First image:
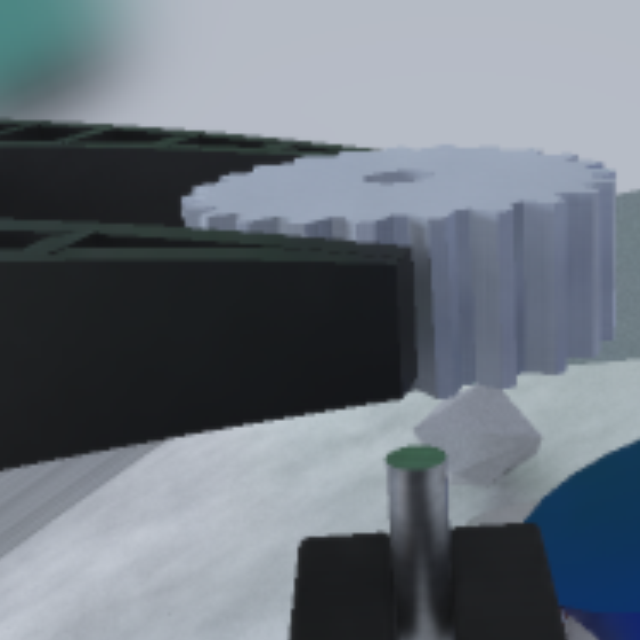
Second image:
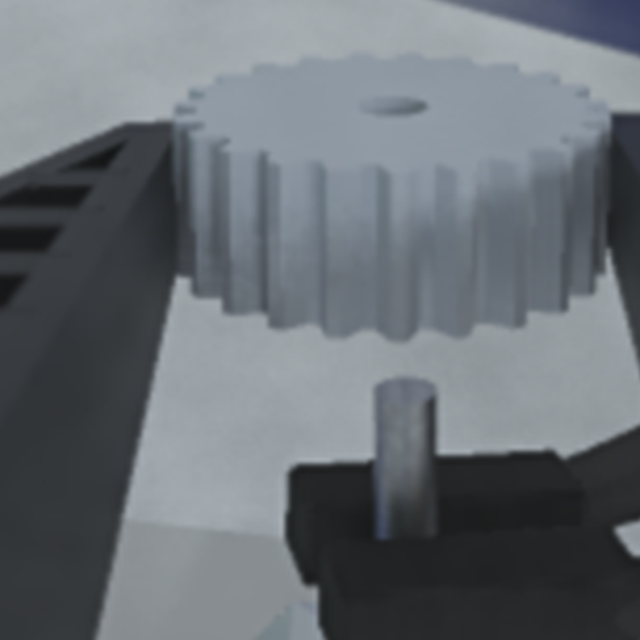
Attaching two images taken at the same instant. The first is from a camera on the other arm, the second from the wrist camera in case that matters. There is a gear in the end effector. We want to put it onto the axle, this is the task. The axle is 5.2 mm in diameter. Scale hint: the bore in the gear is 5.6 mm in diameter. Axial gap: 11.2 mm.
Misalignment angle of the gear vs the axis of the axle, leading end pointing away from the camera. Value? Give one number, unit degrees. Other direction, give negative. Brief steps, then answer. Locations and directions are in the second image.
If it were straight, the gear would be seen about 70° from end-on
It's seen about 70° from end-on
Its tail end leans 70 - 70 = 0°
Answer: 0
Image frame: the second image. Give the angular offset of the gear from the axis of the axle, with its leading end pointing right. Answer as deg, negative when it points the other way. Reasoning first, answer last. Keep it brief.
Leading end at (390, 258)
10 mm back along its center line: (391, 135)
If it were straight, that would be at (389, 135)
The difference has a component of 1.7 px right
At about 12.84 px/mm, that's 1.7 / 12.84 = 0.1 mm
Its tail end leans asin(0.1 / 10) = 1° that way, so its leading end points left
Answer: -1
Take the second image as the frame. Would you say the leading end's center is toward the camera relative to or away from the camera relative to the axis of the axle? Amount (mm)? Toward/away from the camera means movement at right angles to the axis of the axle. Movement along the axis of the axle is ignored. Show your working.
The second image: leading end at (390, 258), axle at (405, 389)
The first image: leading end at (407, 326), axle at (415, 457)
Let g be the gap along the axis, d the offset away from the second image's camera, and s the offset to the right in the second image
s ≈ -1.1 mm
In the second image it looks 10.1 mm out along the axis: 0.92 g + 0.4 d = 10.1
In the first image it looks -0.1 mm across the axis (right is positive): 0.97 d - 0.23 s = -0.1
Solving: g = 11.1 mm, d = -0.4 mm
Answer: Toward, 0.4 mm
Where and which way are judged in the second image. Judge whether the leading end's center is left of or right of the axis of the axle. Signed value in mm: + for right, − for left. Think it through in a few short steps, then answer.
Leading end at (390, 258), axle at (405, 389)
Gap along the axis ≈ 11.2 mm
Pushed straight on, it lands at (391, 392)
Its miss has a component of 13.6 px left
Scale that way ≈ 12.46 px/mm
Offset = 13.6 / 12.46 = 1.1 mm
Answer: -1.1
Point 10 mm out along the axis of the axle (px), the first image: (410, 344)
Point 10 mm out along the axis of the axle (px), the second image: (404, 271)
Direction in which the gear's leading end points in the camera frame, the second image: [-0.01, 0.98, 0.21]
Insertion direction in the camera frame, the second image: [0.01, 0.98, 0.21]
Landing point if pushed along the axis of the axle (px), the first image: (413, 452)
